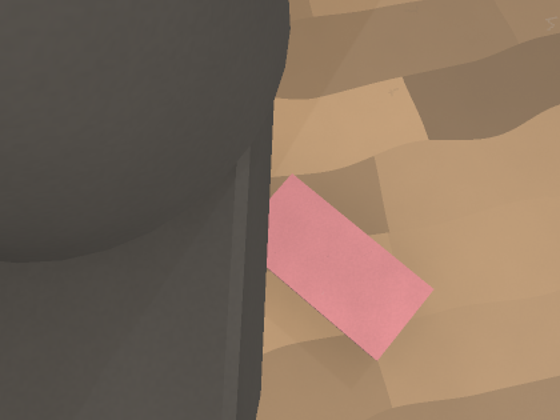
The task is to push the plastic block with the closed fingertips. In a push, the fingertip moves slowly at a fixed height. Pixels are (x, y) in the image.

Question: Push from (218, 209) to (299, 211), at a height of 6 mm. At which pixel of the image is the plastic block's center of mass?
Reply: (332, 267)

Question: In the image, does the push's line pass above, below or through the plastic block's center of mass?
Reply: Above it

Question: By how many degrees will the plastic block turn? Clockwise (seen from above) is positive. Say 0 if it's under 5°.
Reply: 16
